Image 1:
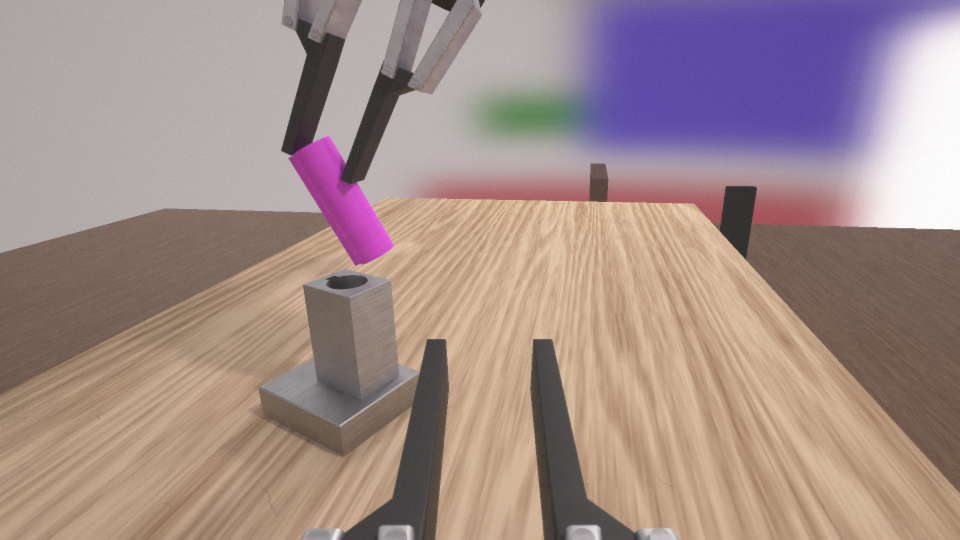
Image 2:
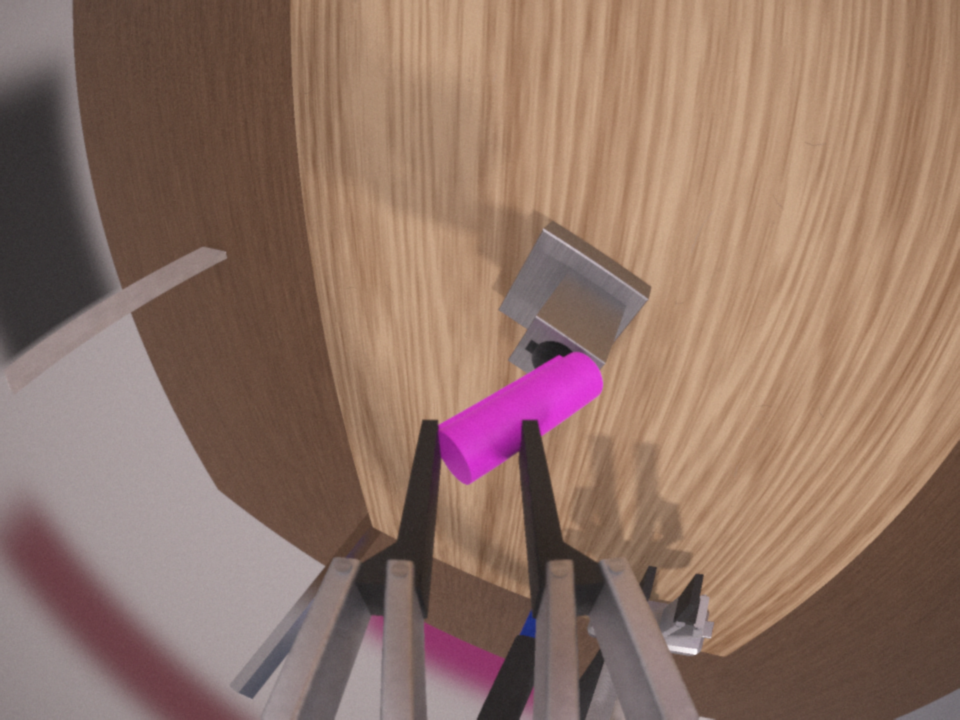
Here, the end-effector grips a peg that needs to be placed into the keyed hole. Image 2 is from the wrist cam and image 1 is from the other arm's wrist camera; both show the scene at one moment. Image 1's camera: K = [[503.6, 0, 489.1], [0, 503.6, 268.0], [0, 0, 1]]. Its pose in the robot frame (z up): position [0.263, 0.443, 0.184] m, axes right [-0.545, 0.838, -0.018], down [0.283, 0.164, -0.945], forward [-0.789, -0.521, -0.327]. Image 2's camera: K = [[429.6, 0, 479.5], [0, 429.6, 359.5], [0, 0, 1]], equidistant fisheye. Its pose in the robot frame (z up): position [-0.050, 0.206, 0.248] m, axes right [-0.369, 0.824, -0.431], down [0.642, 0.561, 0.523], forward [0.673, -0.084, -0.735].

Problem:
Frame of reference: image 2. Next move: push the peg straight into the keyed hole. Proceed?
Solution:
No. Swing the peg's rear end 24° right and 10° to the near side, pivoting on its tip. Roll it 25° clockwise, as seen from its rear end. Shift the peg 0.015 m left and 0.012 m to the far side. Then push it straight in.
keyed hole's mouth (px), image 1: [347, 281]
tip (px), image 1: [377, 254]
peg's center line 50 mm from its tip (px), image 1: [331, 178]
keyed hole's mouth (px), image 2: [554, 362]
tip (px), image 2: [583, 375]
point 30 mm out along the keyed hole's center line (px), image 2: [533, 398]
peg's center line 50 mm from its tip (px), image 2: [496, 431]
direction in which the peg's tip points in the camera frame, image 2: [0.78, -0.40, 0.48]
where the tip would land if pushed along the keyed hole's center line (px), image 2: [590, 357]
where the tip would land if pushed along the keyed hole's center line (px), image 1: [379, 278]

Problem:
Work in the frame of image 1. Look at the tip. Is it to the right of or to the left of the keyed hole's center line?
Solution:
right

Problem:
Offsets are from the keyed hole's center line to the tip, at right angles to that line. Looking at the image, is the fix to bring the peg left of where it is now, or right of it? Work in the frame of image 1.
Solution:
The fix is to bring it left.

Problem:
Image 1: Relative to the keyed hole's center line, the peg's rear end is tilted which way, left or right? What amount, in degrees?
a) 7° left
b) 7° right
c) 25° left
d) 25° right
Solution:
c

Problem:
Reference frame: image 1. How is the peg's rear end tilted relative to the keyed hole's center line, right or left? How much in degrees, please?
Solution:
left, 25°
